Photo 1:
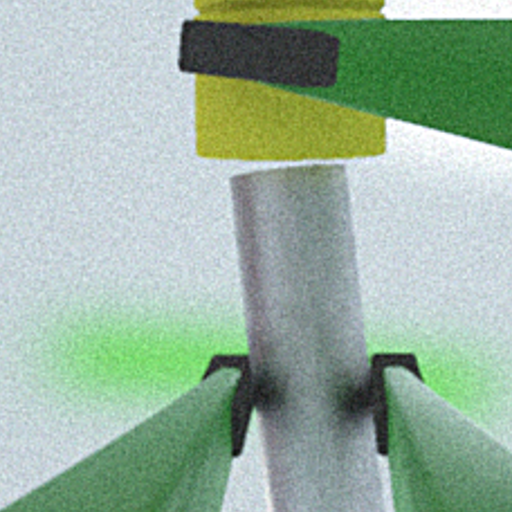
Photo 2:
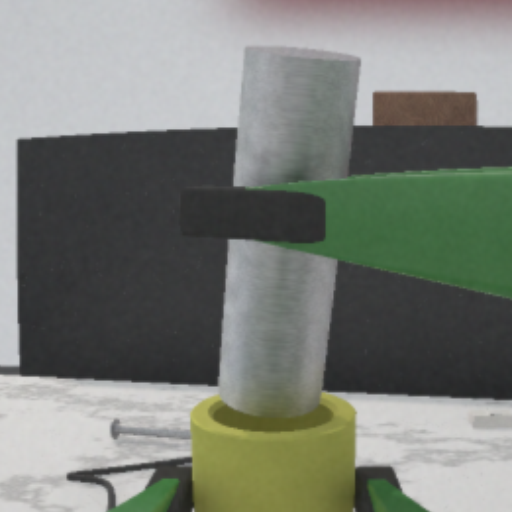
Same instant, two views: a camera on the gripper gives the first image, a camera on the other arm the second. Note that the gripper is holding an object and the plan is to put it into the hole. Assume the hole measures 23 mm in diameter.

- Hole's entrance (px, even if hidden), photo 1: [291, 154]
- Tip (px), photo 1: [287, 172]
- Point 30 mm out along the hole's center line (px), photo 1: [294, 333]
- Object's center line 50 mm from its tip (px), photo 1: [321, 470]
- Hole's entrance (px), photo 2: [273, 410]
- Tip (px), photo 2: [269, 393]
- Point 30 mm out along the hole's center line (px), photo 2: [272, 252]
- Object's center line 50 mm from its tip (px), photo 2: [295, 131]
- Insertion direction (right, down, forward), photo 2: [0.00, 0.96, 0.27]
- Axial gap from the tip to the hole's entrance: 3 mm
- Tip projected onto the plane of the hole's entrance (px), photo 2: [269, 408]
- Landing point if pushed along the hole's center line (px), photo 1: [287, 154]

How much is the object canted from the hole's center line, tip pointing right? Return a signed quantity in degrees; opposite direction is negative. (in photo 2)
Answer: -5

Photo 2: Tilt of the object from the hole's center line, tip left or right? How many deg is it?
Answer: Left, 5°

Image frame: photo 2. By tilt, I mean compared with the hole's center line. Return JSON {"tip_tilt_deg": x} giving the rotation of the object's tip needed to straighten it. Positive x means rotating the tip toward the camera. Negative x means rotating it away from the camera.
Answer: {"tip_tilt_deg": 10}

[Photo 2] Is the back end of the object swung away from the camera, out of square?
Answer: No

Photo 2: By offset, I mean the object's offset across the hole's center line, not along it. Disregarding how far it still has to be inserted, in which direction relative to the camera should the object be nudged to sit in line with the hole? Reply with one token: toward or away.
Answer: toward

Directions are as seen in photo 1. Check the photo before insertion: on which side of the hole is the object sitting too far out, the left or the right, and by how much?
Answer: The left, 1 mm

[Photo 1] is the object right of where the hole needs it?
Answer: no

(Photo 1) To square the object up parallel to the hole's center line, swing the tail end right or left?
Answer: Left
